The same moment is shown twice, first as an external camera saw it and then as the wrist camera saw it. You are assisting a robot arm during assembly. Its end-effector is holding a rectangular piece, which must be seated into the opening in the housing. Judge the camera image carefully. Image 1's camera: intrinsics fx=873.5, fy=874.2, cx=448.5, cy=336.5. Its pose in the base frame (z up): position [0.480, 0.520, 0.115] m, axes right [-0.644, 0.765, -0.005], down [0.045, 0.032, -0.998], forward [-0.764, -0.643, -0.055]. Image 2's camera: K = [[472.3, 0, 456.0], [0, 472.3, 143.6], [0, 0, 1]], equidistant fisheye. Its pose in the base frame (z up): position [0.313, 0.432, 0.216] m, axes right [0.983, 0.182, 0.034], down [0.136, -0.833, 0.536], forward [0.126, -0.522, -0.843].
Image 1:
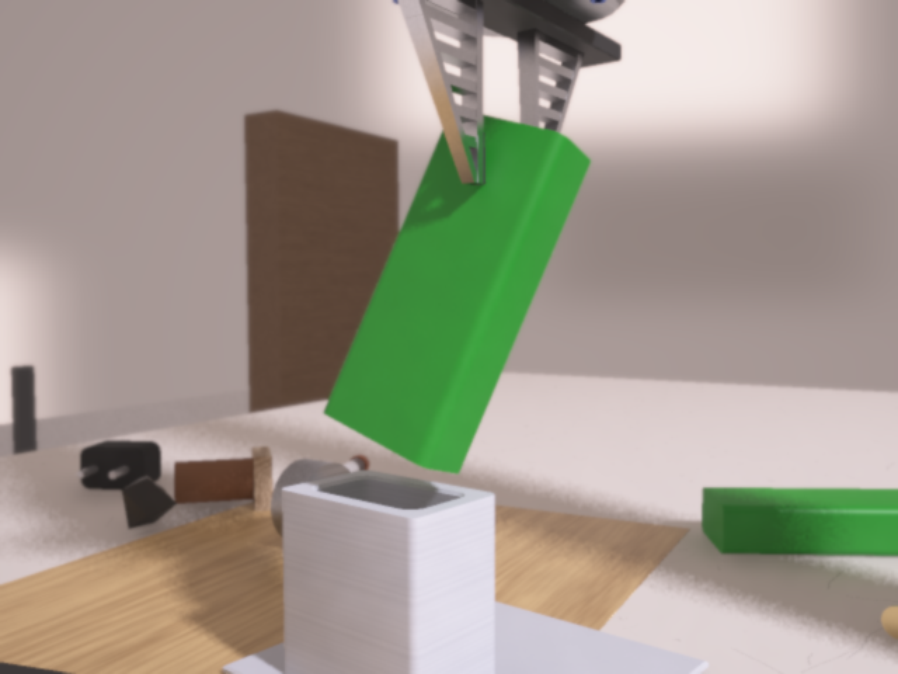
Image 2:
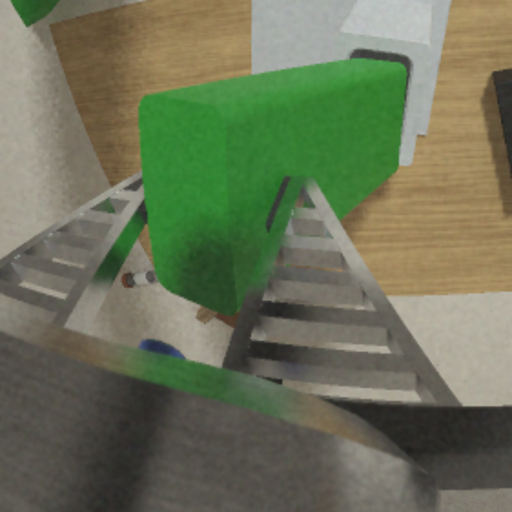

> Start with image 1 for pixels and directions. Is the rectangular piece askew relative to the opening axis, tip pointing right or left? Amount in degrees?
Left, 23°
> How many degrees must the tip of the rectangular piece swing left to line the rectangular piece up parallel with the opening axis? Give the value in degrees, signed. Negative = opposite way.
-23
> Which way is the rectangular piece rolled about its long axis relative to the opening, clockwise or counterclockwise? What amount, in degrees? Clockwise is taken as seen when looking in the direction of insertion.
Counterclockwise, 6°
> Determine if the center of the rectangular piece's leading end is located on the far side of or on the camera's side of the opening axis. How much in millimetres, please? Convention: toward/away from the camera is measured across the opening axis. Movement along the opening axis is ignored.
Camera's side, 2.2 mm
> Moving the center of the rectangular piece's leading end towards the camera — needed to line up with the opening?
No
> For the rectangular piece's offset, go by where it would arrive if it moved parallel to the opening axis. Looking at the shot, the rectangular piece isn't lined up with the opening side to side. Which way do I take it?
Left
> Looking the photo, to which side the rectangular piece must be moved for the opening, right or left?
Left
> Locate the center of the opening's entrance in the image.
[386, 491]
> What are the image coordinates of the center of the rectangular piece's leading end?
[390, 442]
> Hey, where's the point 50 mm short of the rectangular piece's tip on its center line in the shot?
[459, 279]
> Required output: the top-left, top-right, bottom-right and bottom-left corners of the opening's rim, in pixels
[308, 488], [364, 475], [467, 494], [412, 510]
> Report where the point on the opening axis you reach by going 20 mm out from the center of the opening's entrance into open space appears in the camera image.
[385, 421]
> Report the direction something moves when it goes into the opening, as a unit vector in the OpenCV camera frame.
[0.00, 1.00, 0.05]
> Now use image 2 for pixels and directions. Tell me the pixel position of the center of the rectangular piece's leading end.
[373, 116]
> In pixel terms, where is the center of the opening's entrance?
[375, 103]
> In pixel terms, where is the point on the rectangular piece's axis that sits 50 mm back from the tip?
[302, 150]
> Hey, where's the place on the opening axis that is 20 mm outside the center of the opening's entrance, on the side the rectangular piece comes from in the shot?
[368, 130]
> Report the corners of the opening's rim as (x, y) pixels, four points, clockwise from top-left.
[350, 49], [412, 57], [398, 152], [342, 144]
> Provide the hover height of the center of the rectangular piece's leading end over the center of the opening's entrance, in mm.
14.4 mm
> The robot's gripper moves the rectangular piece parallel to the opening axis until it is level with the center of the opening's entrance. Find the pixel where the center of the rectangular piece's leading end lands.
[377, 98]
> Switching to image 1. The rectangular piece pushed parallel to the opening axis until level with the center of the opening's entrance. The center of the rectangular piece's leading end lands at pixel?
[390, 493]
